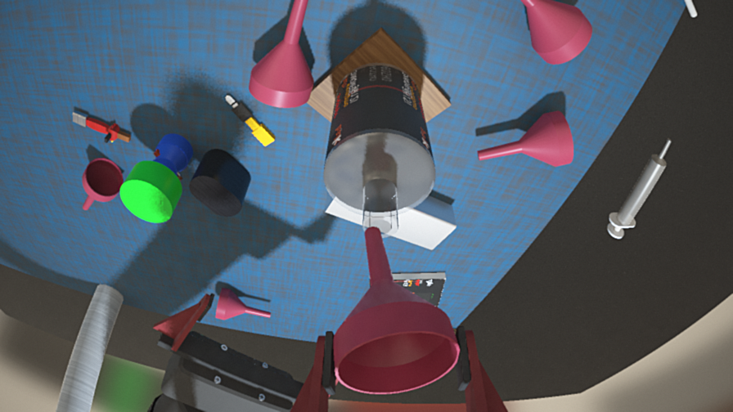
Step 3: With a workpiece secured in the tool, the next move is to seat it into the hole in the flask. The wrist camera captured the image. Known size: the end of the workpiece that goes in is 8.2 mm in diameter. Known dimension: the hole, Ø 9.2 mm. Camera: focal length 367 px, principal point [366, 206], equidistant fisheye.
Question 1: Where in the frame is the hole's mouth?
[380, 227]
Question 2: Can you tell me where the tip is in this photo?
[372, 232]
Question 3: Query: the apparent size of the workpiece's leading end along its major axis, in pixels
16 px
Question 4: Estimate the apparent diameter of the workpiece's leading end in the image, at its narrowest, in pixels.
12 px
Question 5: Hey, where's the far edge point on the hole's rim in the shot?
[380, 234]
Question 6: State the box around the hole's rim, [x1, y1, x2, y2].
[369, 219, 391, 234]
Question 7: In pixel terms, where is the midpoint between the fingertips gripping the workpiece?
[395, 336]
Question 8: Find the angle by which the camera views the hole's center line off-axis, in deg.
49°
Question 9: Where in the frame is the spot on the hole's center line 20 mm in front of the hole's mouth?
[381, 267]
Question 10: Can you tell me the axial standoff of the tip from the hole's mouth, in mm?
3 mm
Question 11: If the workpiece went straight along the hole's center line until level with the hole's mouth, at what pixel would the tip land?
[372, 227]
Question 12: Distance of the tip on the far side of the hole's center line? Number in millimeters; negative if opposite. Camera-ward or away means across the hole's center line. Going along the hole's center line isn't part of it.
0
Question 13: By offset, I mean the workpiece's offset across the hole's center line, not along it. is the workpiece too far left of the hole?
yes
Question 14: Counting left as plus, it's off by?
3 mm
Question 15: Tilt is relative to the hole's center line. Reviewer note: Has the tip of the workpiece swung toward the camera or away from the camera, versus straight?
The tip has swung 10° away from the camera.
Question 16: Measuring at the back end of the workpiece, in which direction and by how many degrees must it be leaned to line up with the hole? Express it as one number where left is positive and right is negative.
+7°
